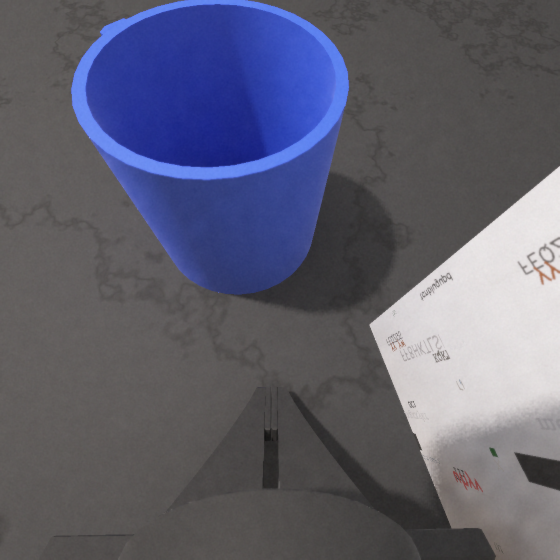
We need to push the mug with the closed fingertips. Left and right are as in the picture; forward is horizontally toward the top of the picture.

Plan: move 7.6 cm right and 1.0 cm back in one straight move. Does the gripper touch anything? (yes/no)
yes
